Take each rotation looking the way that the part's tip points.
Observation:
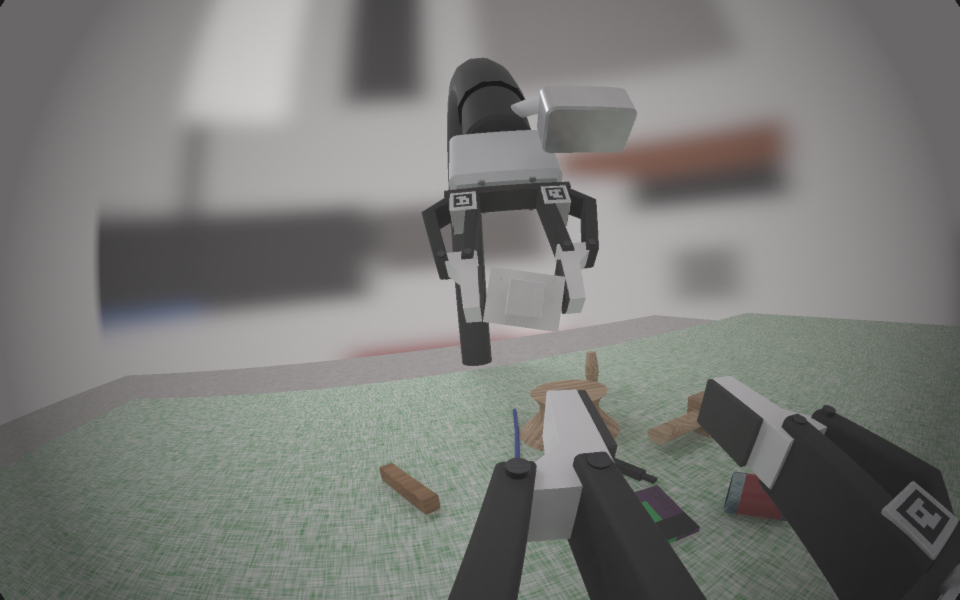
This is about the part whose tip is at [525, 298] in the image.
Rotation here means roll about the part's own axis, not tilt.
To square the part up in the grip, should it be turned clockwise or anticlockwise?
Clockwise
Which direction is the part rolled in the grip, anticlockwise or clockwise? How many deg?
13° anticlockwise
